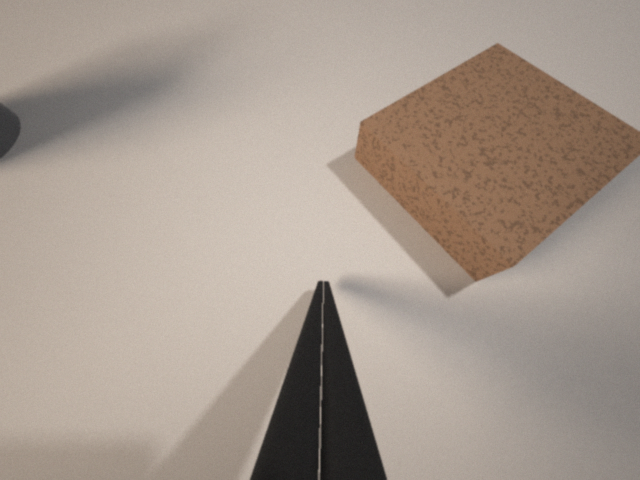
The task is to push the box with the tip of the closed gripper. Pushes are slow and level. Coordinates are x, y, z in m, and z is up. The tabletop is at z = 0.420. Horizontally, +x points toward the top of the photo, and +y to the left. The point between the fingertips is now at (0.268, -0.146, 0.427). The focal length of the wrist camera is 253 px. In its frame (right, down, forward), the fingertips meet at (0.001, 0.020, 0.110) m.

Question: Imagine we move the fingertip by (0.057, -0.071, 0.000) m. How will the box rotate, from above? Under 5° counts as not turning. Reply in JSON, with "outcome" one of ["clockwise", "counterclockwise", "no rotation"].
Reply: {"outcome": "no rotation"}
